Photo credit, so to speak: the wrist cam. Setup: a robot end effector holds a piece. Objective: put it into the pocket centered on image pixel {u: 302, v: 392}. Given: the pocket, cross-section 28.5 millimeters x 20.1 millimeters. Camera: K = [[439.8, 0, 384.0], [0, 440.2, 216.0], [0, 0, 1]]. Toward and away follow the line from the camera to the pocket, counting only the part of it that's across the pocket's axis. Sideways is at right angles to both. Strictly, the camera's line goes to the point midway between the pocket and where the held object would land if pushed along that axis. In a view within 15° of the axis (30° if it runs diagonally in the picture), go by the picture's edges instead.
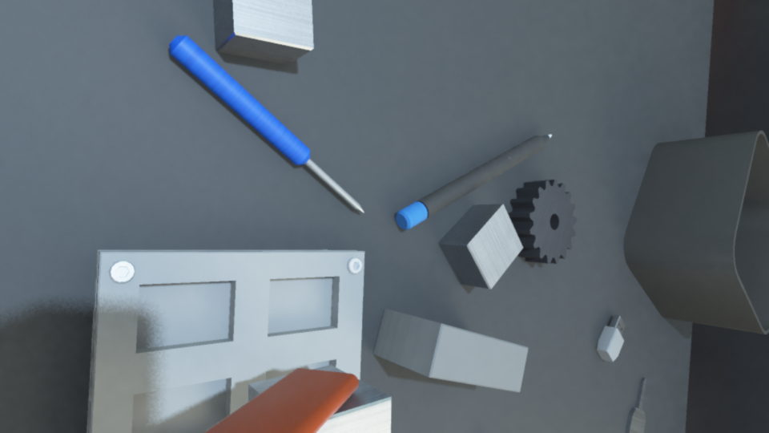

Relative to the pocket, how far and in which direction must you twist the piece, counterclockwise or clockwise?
Twist it 2.4° clockwise.

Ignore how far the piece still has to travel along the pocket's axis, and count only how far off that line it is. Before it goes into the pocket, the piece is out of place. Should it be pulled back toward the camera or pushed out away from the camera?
Pushed out

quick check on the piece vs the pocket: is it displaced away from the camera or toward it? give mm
toward the camera, 14.1 mm
